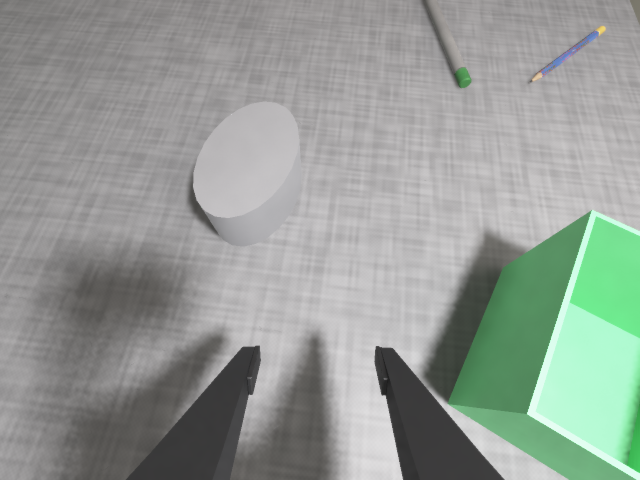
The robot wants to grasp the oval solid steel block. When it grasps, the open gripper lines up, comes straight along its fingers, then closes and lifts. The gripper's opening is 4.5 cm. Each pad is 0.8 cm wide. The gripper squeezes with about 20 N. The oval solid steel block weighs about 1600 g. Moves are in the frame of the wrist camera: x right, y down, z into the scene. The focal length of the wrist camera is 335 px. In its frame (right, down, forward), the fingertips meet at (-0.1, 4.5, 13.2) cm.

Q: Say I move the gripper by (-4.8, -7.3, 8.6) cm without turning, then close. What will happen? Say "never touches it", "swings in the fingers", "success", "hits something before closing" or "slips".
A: hits something before closing

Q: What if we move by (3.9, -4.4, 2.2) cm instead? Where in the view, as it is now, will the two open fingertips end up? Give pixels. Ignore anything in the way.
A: (354, 241) and (452, 241)

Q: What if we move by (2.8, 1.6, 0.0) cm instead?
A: (331, 394) and (445, 394)
